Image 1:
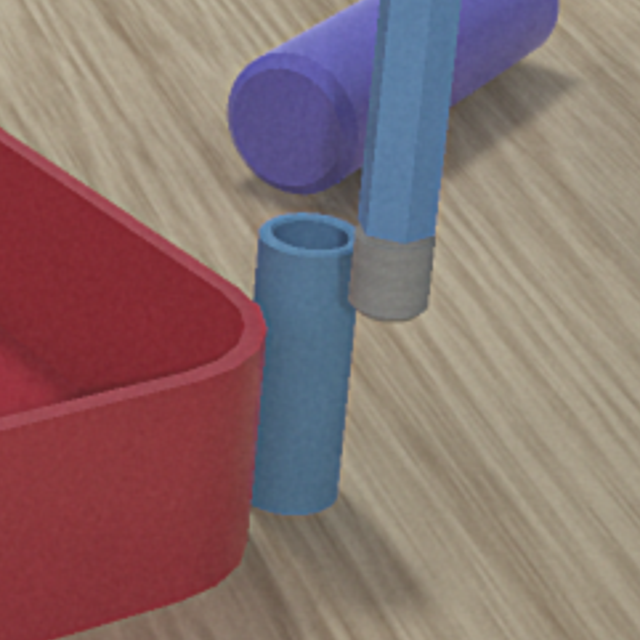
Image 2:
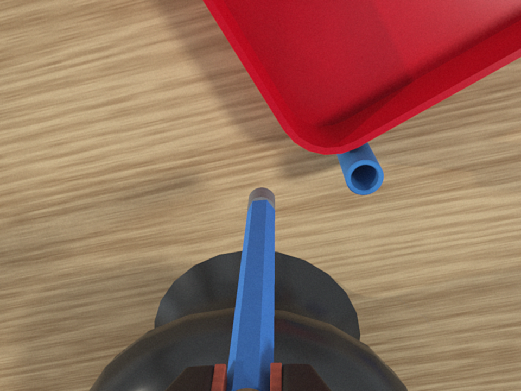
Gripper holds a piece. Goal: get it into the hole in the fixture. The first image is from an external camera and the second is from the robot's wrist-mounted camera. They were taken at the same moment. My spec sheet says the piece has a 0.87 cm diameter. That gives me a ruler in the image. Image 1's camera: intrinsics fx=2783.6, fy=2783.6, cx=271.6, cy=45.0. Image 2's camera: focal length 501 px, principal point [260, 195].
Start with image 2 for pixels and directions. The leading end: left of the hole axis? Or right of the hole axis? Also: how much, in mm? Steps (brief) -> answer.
Leading end at [262, 198], hole at [364, 178]
Gap along the axis ≈ 6.4 mm
Pushed straight in, it lands at [262, 190]
Its miss has a component of 102.9 px left
Scale that way ≈ 2.99 px/mm
Offset = 102.9 / 2.99 = 34.4 mm
Answer: Left, 34.4 mm
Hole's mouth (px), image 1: [311, 232]
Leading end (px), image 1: [387, 309]
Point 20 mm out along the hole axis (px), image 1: [326, 77]
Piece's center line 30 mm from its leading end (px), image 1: [414, 50]
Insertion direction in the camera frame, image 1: [-0.08, 0.94, 0.34]
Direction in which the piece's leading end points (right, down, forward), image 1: [-0.08, 0.94, 0.34]
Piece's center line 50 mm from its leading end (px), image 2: [256, 285]
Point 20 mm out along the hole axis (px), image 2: [375, 203]
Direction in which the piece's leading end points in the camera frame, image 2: [0.03, -0.40, 0.91]
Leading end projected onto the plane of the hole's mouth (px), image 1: [381, 362]
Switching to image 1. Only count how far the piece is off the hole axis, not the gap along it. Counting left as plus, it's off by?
-9.5 mm
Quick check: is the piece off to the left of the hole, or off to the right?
It's off to the right.
